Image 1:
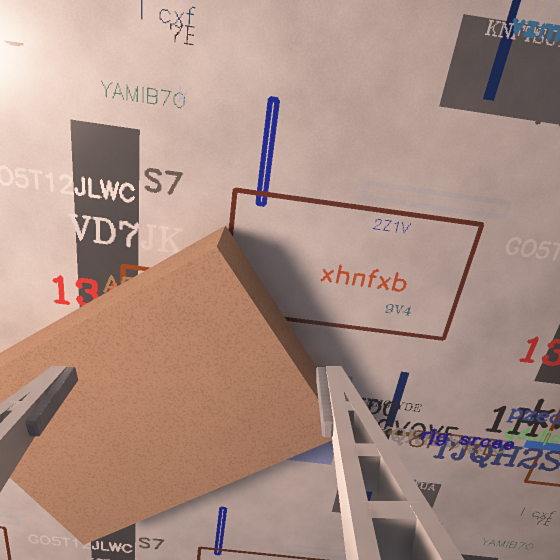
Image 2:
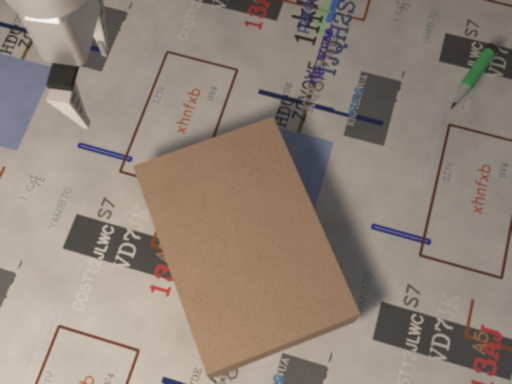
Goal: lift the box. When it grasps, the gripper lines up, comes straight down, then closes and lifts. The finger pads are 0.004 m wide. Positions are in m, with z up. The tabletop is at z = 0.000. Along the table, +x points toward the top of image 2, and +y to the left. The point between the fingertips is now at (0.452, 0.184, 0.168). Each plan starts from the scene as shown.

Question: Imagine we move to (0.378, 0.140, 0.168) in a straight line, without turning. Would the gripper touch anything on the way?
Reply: No.

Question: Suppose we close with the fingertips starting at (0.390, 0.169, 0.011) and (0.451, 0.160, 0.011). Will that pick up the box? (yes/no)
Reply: no

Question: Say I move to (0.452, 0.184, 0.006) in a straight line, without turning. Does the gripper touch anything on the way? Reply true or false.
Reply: false

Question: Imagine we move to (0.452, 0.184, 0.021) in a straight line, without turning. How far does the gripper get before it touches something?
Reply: All the way
